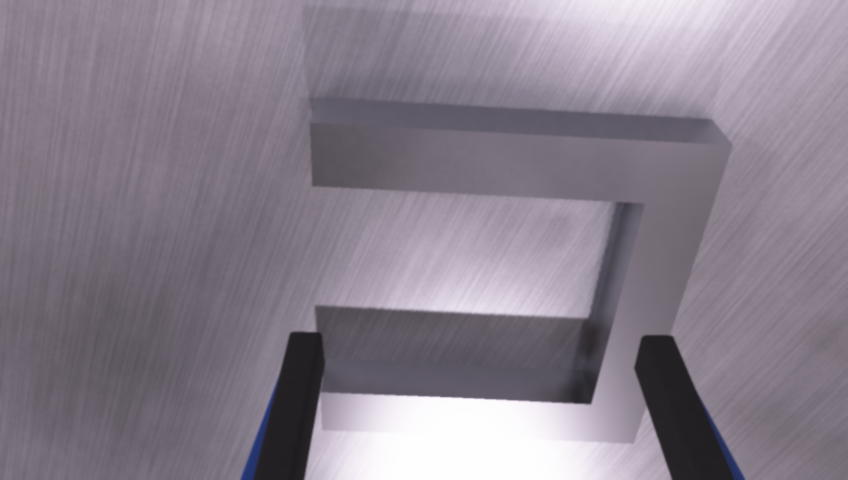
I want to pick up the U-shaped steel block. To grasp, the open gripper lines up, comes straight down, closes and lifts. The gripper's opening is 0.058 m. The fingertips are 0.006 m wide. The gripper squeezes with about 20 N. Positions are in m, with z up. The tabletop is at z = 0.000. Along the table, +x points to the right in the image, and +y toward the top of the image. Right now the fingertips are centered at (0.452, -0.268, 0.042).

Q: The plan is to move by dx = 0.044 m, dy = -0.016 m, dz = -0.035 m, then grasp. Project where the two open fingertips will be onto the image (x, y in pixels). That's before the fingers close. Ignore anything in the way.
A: (532, 298) and (775, 301)

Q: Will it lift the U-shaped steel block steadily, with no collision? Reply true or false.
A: true
